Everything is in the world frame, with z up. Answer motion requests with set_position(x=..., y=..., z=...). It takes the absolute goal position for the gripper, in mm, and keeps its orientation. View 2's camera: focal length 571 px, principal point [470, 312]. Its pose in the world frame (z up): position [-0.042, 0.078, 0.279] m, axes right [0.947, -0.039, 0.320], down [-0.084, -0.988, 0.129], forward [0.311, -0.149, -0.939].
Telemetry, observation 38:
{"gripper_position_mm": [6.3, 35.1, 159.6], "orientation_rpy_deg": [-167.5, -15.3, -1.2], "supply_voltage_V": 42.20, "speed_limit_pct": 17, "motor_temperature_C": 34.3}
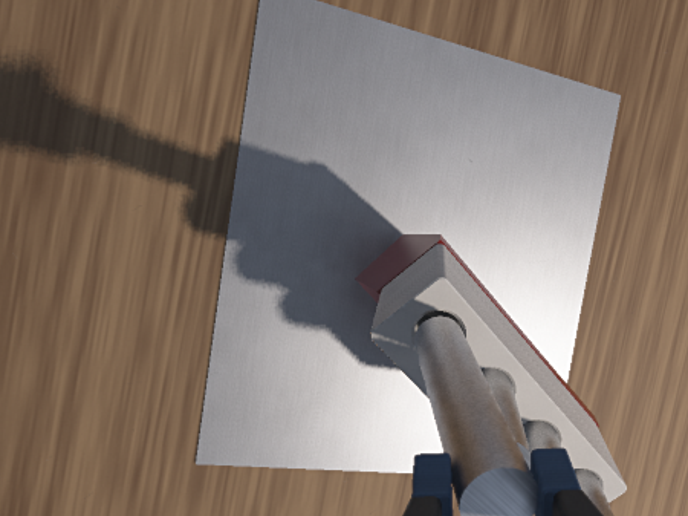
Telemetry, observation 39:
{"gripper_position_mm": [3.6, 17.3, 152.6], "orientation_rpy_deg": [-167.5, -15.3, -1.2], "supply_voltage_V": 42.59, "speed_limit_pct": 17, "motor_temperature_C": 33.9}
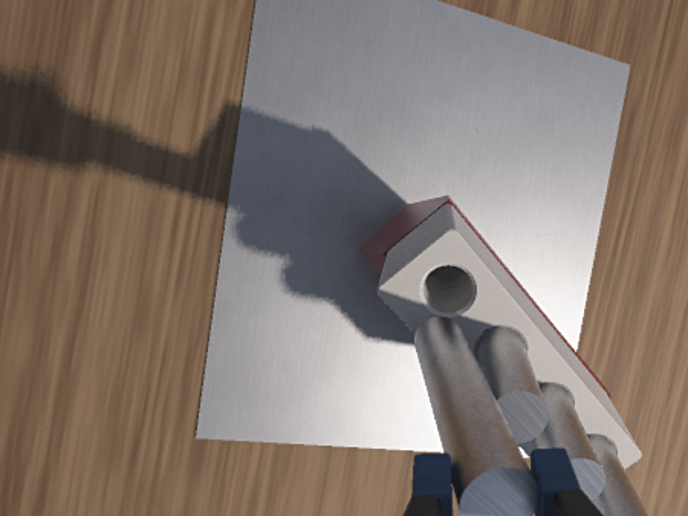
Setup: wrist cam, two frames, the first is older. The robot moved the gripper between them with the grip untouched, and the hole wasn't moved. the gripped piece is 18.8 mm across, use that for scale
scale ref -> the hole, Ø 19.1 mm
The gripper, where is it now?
[3.6, 17.3, 152.6]
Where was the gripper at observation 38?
[6.3, 35.1, 159.6]
